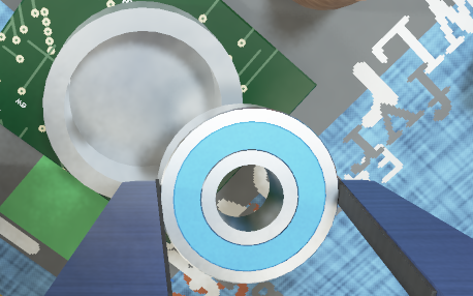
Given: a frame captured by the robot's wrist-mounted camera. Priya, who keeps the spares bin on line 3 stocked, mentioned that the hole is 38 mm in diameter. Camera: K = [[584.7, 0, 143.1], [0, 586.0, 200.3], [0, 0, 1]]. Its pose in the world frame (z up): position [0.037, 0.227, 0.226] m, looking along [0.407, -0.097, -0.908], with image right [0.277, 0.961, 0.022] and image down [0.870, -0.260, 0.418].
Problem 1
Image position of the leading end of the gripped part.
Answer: (238, 186)
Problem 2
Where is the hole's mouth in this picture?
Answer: (143, 112)
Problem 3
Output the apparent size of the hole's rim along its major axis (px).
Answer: 158
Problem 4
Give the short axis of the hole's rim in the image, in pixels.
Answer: 153
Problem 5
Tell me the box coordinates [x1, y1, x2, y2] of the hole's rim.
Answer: [64, 31, 221, 184]
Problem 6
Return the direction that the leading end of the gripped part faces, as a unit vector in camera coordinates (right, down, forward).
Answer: [-0.02, -0.21, 0.98]
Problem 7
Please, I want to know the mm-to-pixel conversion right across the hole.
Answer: 4.2
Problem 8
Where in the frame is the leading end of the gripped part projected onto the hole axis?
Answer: (144, 131)
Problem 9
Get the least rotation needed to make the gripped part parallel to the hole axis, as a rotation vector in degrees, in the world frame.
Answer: [3, 12, 0]
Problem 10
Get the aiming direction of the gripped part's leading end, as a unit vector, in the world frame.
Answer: [0.21, -0.06, -0.98]
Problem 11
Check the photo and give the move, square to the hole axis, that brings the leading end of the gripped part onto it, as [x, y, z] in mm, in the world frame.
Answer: [-18.6, -16.9, 0.0]
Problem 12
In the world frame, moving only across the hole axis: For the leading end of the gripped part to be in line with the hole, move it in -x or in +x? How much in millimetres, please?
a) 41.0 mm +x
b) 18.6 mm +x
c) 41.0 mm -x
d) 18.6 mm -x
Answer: d
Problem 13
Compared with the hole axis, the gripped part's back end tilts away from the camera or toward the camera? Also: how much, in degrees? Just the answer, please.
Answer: 11.9 degrees toward
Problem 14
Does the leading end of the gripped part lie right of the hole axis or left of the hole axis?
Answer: Right
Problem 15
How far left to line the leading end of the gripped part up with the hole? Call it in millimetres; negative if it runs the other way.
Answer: +16.8
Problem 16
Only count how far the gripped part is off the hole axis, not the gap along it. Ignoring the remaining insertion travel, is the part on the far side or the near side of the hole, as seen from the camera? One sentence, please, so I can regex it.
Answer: It is on the far side.
